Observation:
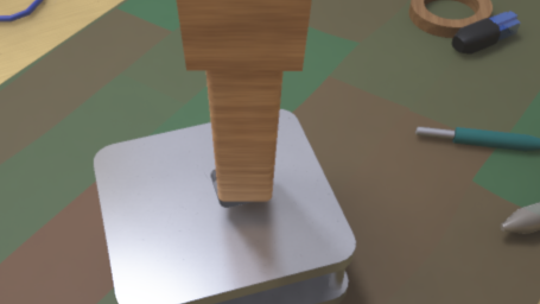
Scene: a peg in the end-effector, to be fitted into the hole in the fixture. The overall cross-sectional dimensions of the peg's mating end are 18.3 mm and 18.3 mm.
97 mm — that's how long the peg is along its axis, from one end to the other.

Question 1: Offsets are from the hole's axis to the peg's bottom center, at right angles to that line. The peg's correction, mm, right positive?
-1.7 mm
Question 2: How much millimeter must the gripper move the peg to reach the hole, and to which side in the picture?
1.7 mm to the left
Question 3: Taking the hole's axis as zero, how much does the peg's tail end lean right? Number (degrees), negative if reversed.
2
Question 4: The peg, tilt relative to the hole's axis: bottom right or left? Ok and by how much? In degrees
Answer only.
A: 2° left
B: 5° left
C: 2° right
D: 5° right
A
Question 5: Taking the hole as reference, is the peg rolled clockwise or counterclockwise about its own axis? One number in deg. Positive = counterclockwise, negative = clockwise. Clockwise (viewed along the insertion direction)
-15
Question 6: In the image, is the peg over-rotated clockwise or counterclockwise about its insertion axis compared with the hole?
clockwise
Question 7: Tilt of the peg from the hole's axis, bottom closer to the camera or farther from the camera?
farther
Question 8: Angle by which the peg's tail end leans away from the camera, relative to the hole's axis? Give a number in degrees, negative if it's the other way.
-13
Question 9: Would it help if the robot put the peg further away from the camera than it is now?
Yes
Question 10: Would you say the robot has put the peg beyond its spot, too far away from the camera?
No
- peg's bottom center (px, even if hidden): (245, 179)
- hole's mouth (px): (240, 183)
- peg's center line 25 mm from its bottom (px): (244, 136)
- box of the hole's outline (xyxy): [209, 159, 273, 208]
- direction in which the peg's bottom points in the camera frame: [-0.01, 0.35, 0.94]
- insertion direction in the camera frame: [0.03, 0.55, 0.84]
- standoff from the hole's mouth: 7.9 mm
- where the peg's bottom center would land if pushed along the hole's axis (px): (246, 194)
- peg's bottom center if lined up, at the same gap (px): (239, 167)
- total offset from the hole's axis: 5.7 mm
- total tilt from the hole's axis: 13°
